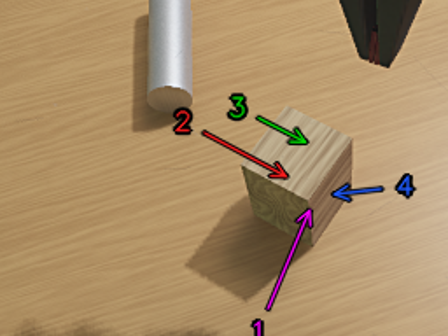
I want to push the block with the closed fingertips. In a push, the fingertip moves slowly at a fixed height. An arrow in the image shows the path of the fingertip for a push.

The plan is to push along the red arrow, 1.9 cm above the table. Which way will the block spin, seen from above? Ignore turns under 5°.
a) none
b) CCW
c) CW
a
